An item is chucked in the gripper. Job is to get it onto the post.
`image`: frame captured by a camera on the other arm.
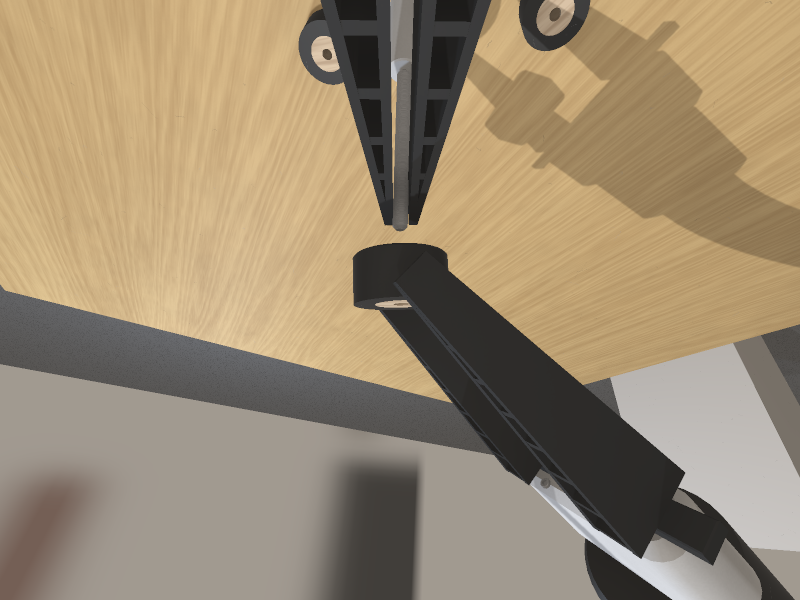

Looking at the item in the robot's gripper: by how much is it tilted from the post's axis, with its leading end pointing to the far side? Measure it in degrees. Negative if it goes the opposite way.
3

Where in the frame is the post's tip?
(399, 229)

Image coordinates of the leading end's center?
(400, 256)

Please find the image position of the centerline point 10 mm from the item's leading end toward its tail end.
(401, 281)

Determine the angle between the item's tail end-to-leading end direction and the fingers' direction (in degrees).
45

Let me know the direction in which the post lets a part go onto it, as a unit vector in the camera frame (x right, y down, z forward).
[0.03, -1.00, 0.09]

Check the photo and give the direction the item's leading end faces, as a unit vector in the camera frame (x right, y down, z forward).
[-0.04, -0.99, 0.14]

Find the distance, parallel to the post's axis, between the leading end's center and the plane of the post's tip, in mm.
11 mm

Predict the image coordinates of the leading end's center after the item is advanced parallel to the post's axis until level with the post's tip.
(401, 228)

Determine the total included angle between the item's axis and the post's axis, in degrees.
5
